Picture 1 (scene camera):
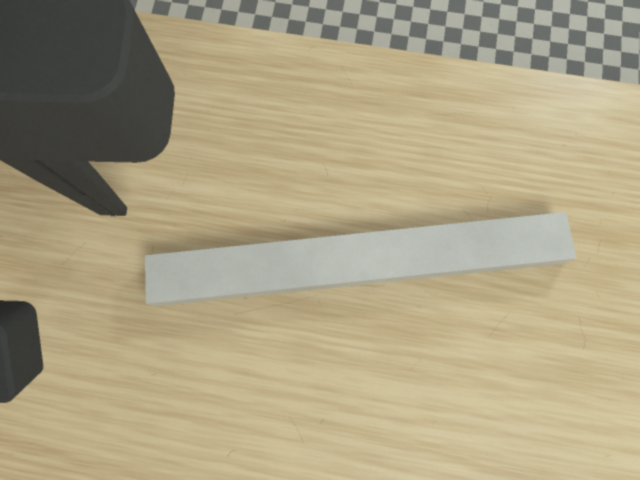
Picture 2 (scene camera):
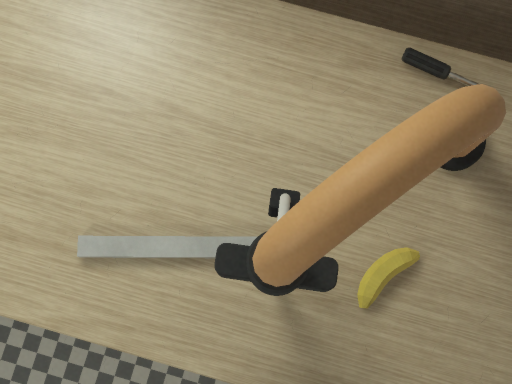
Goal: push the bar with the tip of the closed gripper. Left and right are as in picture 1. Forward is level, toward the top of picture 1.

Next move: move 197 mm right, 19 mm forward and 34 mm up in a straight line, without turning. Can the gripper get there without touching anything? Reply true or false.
true
